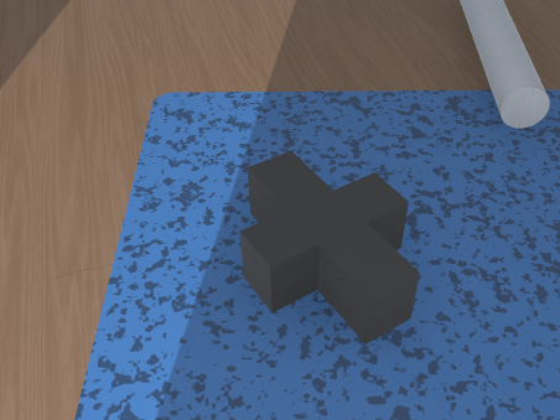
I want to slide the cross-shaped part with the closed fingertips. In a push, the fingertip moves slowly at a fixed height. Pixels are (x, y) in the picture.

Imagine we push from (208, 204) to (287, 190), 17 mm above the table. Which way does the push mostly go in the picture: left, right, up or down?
right

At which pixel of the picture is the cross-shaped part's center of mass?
(325, 239)

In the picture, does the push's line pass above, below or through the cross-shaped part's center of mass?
Above it

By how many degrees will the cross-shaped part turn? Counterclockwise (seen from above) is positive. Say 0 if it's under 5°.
-21
